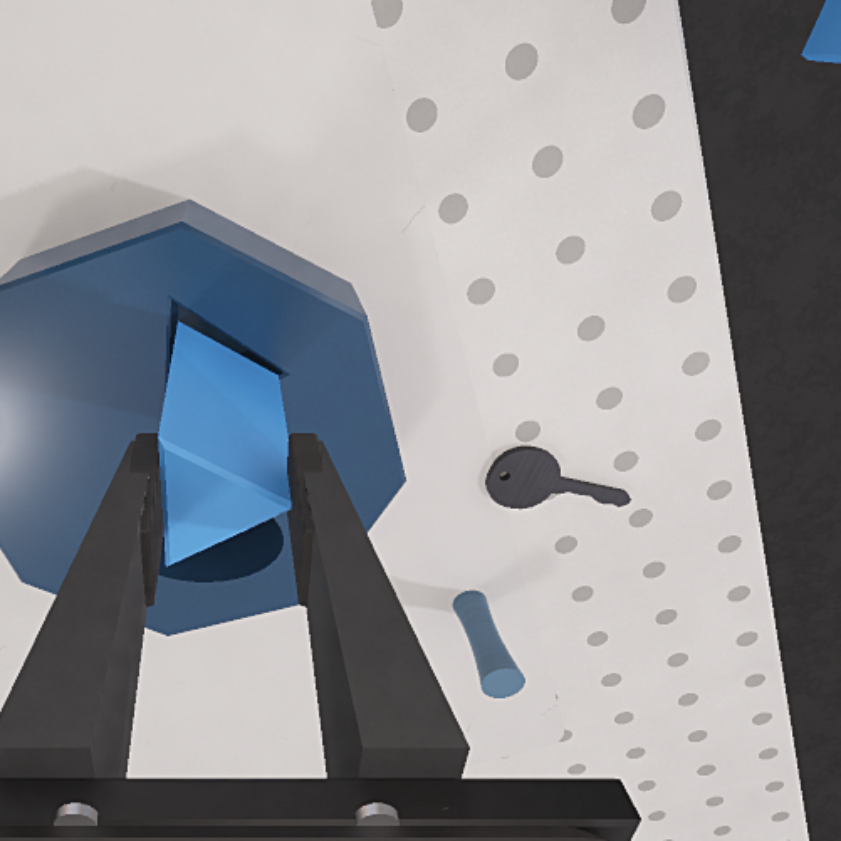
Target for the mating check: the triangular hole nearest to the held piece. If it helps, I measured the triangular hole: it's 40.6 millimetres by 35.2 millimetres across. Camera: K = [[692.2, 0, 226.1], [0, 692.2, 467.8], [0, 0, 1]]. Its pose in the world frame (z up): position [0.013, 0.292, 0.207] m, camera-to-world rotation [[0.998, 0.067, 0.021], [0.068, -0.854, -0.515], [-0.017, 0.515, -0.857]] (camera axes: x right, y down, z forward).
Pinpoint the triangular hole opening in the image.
[207, 368]

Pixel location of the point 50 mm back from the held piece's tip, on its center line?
[209, 458]

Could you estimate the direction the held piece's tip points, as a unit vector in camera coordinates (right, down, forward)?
[0.00, -0.53, 0.85]

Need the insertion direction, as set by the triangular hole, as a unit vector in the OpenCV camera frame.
[0.02, -0.52, 0.86]

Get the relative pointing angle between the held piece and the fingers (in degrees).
0°

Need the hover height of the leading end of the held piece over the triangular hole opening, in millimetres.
0.4 mm

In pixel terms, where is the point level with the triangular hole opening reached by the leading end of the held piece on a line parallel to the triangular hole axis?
[213, 373]

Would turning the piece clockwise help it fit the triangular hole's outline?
Yes.

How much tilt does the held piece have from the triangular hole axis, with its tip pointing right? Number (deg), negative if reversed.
-1

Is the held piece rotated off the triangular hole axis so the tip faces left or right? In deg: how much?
left, 1°

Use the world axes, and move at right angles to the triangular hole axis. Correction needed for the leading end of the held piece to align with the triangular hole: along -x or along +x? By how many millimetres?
-x, 1.8 mm

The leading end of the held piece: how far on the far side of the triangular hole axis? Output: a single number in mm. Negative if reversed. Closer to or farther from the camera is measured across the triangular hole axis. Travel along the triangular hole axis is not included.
1.4

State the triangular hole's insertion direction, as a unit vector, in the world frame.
[0.00, 0.00, -1.00]

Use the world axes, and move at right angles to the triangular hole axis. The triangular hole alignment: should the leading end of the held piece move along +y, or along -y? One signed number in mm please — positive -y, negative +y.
-1.4
